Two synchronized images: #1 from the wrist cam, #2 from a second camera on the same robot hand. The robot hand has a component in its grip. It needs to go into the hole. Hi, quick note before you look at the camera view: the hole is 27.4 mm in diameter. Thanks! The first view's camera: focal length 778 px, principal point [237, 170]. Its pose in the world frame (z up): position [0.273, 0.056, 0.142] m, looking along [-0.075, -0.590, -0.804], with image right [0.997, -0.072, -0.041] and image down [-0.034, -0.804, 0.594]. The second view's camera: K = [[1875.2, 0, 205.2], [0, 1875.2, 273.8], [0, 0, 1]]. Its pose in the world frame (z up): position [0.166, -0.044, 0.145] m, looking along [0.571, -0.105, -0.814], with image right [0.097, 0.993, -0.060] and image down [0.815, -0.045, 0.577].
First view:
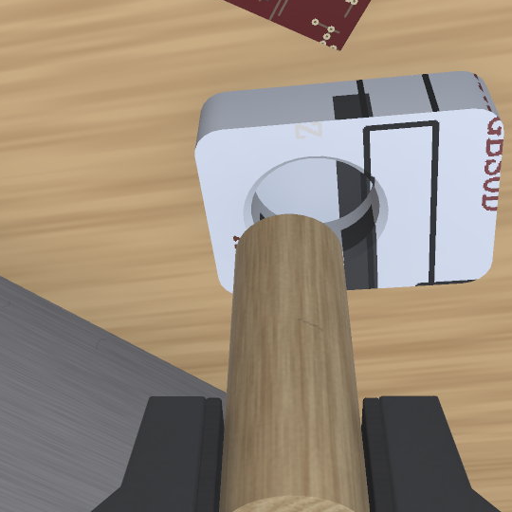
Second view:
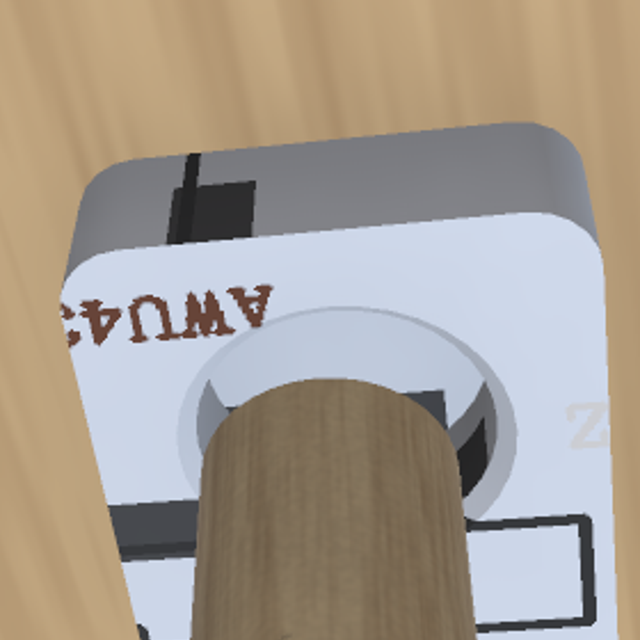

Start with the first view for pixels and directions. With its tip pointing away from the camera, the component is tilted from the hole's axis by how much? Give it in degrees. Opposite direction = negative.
1

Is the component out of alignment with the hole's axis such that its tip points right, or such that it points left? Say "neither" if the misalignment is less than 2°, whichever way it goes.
neither

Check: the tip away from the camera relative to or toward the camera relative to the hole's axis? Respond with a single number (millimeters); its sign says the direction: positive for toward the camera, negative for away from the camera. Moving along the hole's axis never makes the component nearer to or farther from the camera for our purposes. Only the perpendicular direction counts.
-1.0

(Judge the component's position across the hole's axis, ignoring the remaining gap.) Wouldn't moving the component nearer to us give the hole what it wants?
Yes

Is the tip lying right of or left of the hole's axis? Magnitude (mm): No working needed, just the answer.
5.8 mm left

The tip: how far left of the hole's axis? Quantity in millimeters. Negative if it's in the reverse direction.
5.8
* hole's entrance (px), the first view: [315, 215]
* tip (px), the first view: [288, 255]
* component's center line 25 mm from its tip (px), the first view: [290, 350]
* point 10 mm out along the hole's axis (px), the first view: [317, 246]
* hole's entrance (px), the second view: [345, 443]
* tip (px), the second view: [329, 478]
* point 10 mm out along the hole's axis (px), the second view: [346, 518]
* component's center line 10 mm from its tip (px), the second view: [331, 562]
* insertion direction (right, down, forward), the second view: [0.06, -0.58, 0.81]
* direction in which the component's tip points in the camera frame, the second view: [0.04, -0.58, 0.82]
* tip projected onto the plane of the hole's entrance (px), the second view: [330, 393]
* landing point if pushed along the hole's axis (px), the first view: [288, 219]
